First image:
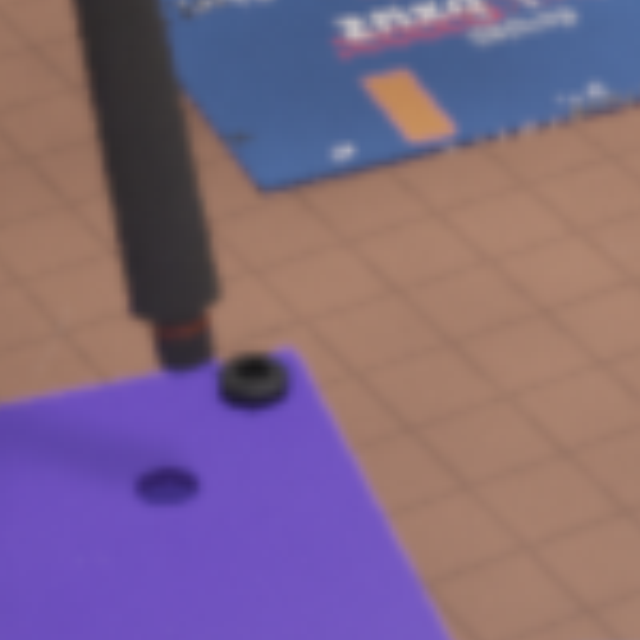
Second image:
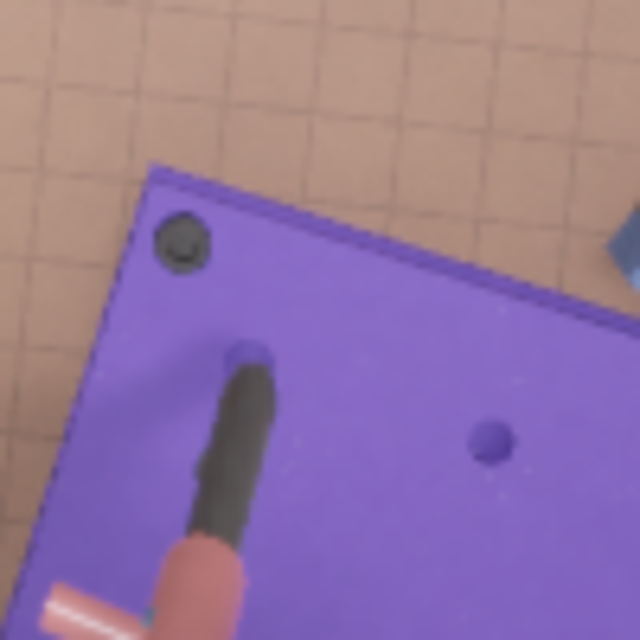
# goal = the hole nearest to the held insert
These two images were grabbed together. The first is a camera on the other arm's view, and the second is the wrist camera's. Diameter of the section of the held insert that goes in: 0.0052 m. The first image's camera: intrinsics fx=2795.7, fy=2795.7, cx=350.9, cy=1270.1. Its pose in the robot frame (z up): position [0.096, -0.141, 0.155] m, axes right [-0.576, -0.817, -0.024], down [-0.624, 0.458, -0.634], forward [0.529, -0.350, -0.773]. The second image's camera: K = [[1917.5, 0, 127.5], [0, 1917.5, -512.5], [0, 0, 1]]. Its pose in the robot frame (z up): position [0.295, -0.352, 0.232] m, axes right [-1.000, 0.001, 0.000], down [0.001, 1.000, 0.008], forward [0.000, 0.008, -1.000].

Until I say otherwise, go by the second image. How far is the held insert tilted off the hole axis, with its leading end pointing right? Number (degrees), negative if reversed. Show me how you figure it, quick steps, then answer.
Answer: Leading end at (253, 382)
30 mm back along its center line: (214, 533)
If it were straight, that would be at (274, 530)
The difference has a component of 59.4 px left
At about 10.38 px/mm, that's 59.4 / 10.38 = 5.7 mm
Its rear end leans asin(5.7 / 30) = 11° that way, so its leading end points right
=> 11

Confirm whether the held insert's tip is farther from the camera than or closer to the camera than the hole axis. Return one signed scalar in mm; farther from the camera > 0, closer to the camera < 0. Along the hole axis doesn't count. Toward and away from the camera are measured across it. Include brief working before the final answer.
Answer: The second image: leading end at (253, 382), hole at (248, 363)
The first image: leading end at (187, 360), hole at (167, 486)
Let g be the gap along the axis, d the offset away from the second image's camera, and s the offset to the right in the second image
s ≈ 0.3 mm
In the second image it looks 2.0 mm out along the axis: 0.43 g + 0.9 d = 2.0
In the first image it looks 10.3 mm out along the axis: 0.82 g - 0.35 d - 0.45 s = 10.3
Solving: g = 11.4 mm, d = -3.2 mm
=> -3.2
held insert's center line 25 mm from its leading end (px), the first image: (129, 65)
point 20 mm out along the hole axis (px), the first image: (149, 283)
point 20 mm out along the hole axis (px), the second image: (260, 450)
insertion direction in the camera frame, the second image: [0.00, -0.01, 1.00]
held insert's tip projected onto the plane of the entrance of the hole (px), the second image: (247, 336)
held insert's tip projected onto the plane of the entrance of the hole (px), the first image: (196, 473)

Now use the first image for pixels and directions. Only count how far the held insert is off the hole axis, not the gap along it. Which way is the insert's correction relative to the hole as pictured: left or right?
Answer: Left

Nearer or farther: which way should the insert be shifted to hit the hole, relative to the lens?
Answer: Nearer

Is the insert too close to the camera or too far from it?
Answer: Too far
